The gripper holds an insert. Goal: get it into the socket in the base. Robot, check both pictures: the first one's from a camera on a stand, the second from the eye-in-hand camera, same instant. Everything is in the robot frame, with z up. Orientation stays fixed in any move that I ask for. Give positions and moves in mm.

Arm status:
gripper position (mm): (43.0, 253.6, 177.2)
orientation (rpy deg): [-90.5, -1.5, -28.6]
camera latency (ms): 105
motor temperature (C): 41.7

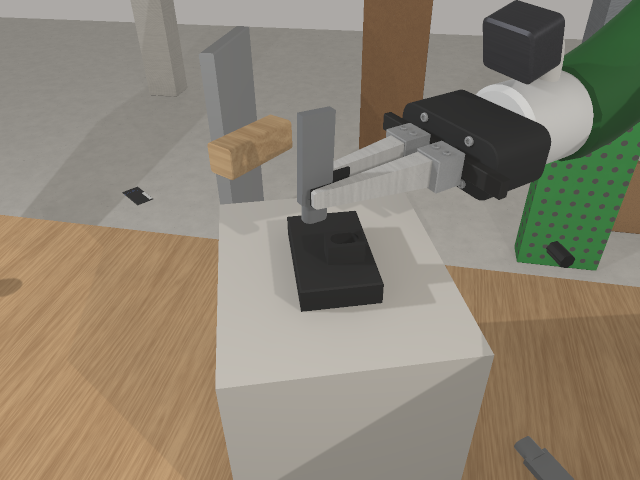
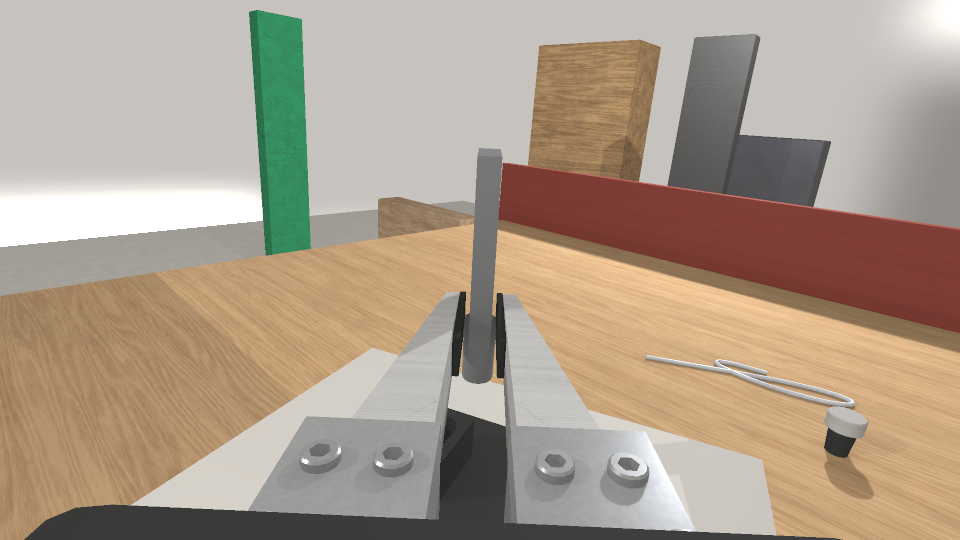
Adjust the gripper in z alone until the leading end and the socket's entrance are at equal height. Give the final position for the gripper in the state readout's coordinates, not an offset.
(43.0, 253.6, 166.7)

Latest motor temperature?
41.7 C
